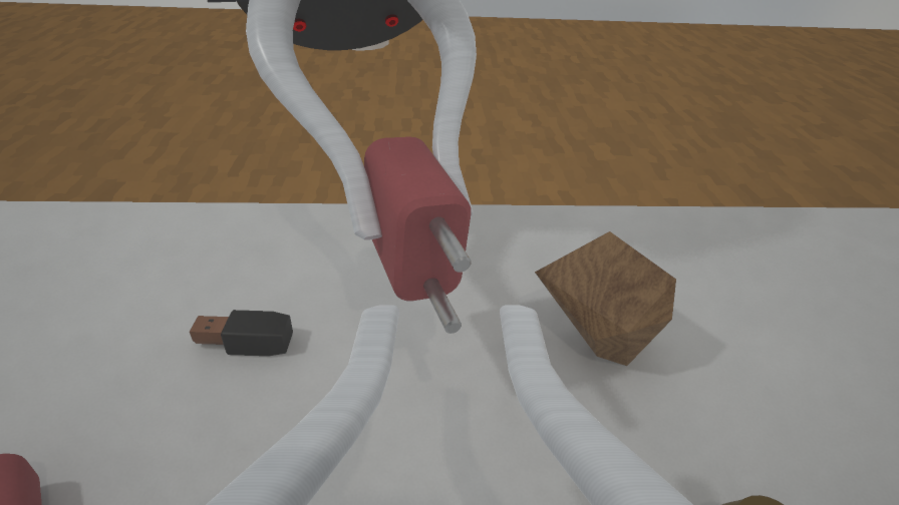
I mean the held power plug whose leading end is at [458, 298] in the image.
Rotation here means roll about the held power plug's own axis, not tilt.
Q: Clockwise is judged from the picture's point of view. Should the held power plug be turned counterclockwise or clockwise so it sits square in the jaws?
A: counterclockwise
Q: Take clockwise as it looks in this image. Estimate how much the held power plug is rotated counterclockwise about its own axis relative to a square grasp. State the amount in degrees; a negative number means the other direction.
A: -4.1
